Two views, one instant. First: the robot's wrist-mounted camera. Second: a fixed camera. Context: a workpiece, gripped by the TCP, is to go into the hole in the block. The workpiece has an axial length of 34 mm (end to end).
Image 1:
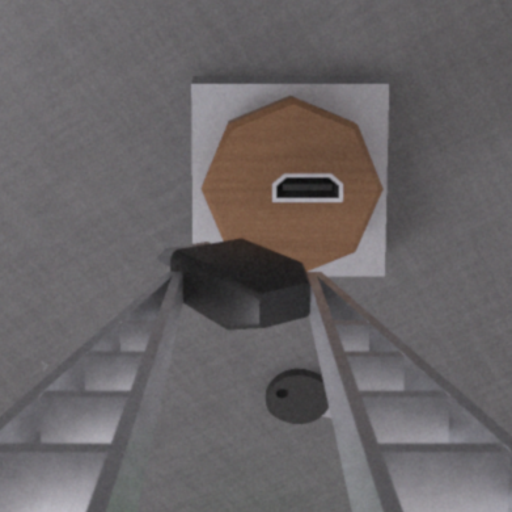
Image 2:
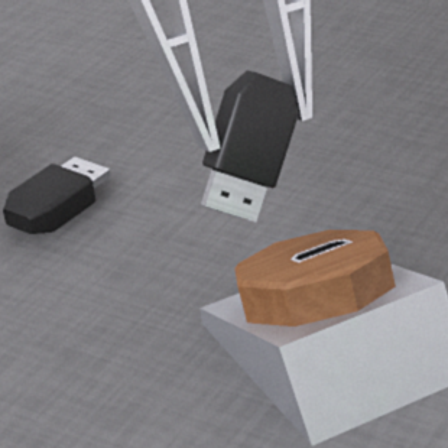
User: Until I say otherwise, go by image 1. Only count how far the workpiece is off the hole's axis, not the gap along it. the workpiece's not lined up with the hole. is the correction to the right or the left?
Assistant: to the right

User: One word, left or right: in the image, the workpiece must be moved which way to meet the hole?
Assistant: right

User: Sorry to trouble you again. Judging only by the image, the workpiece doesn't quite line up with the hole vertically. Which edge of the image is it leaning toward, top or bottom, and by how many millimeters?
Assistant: Bottom, 10.1 mm

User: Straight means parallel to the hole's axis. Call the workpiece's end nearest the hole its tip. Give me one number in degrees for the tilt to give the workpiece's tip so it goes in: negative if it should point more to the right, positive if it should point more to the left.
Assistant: -33.7°

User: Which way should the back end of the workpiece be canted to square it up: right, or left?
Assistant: It should be canted left.
